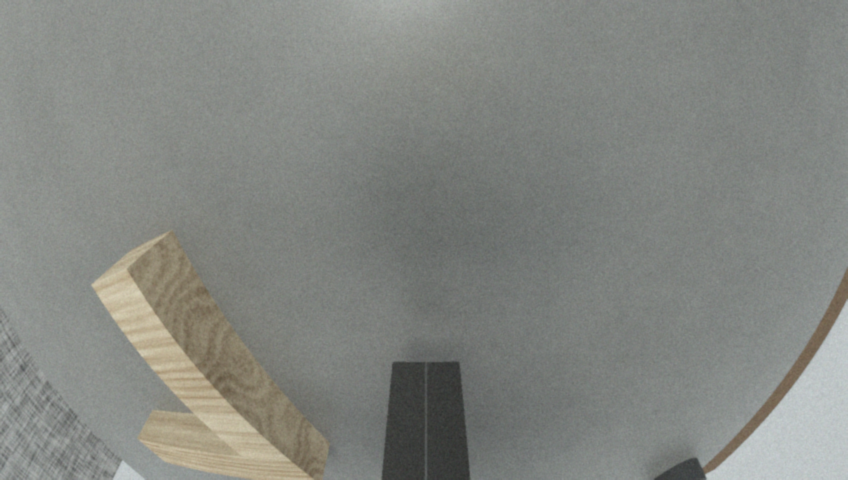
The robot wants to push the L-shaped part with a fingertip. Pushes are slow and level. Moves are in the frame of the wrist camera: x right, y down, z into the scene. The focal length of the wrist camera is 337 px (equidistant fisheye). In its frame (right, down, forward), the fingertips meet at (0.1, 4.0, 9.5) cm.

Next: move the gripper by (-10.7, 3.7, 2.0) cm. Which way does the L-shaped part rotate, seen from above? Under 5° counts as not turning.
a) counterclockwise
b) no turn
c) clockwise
a

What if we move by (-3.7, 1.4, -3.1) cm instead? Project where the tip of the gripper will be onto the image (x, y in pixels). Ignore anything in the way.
(273, 463)

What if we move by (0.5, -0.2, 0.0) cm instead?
(442, 368)
